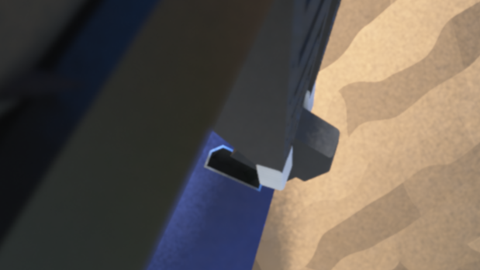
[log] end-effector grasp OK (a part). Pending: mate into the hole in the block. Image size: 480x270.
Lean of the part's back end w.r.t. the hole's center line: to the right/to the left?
left
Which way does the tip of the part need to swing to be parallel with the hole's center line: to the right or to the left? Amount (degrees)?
left, 3°
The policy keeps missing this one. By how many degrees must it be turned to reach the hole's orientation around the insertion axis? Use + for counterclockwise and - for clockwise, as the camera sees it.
4°
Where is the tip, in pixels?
(261, 159)
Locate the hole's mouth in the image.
(237, 166)
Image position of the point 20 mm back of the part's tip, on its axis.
(285, 143)
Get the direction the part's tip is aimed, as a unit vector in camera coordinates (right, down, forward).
[-0.45, 0.19, 0.87]
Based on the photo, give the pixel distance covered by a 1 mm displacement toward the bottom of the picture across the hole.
2.5
